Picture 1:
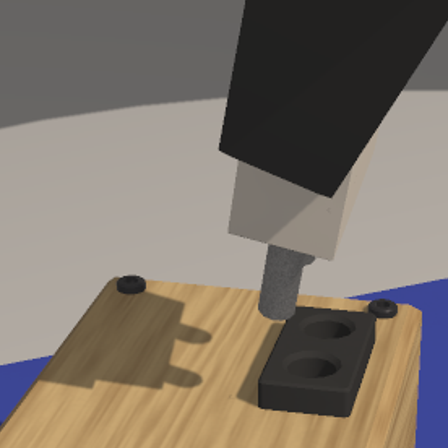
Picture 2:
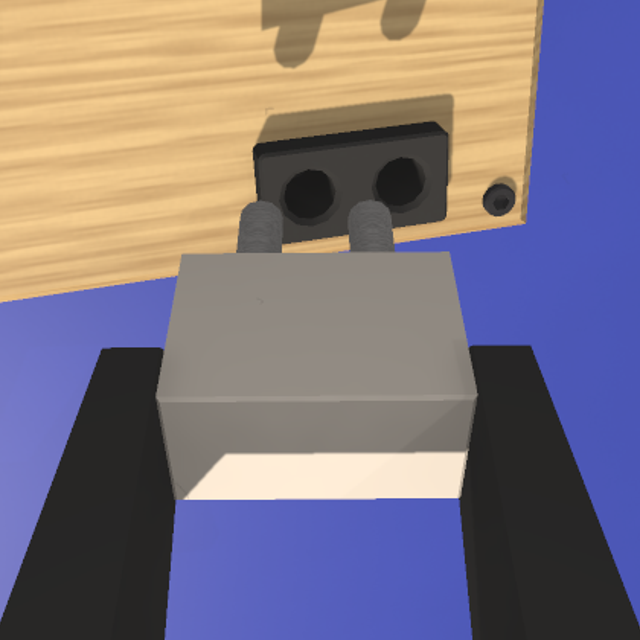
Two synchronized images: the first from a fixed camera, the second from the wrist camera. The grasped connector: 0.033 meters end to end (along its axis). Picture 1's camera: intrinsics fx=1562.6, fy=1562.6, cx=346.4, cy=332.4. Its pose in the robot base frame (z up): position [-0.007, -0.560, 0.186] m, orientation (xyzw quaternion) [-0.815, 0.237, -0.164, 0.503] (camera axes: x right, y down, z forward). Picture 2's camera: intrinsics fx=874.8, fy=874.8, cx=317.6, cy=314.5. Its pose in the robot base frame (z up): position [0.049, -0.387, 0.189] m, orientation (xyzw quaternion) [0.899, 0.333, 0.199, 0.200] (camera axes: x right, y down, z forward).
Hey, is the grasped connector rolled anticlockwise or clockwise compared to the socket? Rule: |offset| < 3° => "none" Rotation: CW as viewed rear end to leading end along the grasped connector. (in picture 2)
none
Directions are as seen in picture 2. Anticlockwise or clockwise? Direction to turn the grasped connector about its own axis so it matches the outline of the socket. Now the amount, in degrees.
anticlockwise, 1°
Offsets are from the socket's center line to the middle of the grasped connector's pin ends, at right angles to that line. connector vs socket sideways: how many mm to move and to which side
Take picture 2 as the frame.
8 mm, right
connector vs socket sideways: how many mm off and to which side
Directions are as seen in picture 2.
8 mm, left
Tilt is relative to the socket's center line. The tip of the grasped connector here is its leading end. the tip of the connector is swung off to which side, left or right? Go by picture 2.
right
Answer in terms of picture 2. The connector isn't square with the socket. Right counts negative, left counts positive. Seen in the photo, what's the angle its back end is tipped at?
12°
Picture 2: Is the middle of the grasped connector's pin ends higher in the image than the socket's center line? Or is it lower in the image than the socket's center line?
higher
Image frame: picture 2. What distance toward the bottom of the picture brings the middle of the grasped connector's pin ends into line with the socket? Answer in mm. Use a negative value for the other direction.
3
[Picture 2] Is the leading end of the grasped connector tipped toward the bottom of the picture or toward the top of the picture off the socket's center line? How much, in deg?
up, 11°
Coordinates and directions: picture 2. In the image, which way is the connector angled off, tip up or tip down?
Tip up
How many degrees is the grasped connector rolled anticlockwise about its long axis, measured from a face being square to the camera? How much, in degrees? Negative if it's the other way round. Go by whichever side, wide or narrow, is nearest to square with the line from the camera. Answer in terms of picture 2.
0
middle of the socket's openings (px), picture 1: (319, 344)
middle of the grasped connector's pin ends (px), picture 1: (287, 281)
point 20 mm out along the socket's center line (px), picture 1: (322, 210)
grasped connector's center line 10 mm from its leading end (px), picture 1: (298, 220)
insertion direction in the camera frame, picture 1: [-0.03, 0.90, 0.44]
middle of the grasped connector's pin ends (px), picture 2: (315, 218)
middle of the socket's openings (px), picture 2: (357, 190)
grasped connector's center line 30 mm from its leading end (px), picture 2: (316, 421)
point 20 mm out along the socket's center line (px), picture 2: (406, 259)
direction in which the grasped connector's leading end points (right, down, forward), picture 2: [-0.01, -0.66, 0.75]
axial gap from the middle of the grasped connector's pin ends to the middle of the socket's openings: 13 mm
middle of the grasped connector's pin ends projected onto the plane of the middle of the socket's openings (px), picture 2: (292, 176)
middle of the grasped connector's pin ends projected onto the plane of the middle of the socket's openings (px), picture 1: (286, 369)
